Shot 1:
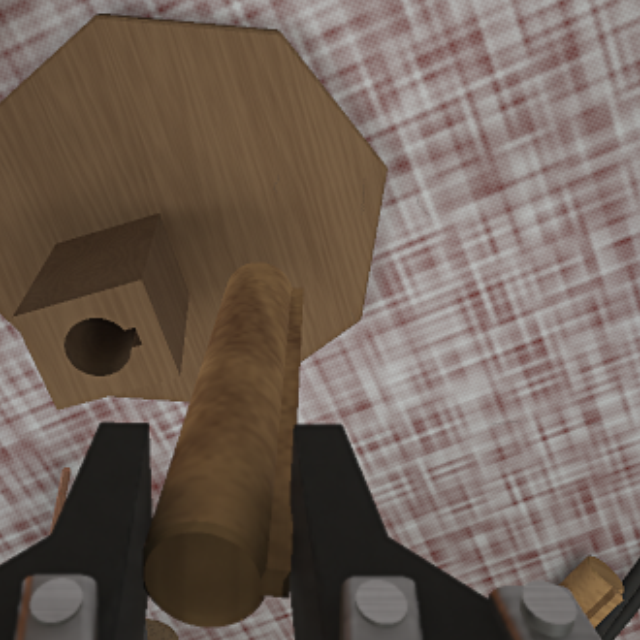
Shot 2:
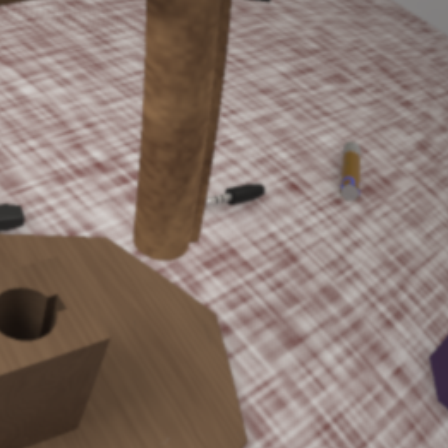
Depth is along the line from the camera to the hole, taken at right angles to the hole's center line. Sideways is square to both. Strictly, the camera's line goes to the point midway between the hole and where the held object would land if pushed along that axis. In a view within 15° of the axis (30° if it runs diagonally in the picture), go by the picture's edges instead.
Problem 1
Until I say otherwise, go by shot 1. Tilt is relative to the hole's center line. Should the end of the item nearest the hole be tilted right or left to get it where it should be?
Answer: left
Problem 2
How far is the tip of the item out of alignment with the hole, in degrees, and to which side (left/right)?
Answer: 8 degrees, right
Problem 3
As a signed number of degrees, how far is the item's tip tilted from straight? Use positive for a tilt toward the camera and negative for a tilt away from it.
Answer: -2°
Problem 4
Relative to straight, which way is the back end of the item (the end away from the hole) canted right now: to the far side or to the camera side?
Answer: Camera side
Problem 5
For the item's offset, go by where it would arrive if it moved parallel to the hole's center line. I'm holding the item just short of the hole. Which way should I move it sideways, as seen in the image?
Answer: Left.
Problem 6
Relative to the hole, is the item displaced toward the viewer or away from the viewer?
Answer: Toward the viewer
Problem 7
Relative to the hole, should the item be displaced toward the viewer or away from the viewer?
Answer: Away from the viewer
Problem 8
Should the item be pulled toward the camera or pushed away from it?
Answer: pushed
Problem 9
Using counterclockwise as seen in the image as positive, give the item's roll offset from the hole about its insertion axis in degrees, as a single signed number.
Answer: -18
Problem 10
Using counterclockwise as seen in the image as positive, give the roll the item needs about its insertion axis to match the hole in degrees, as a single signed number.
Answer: 18
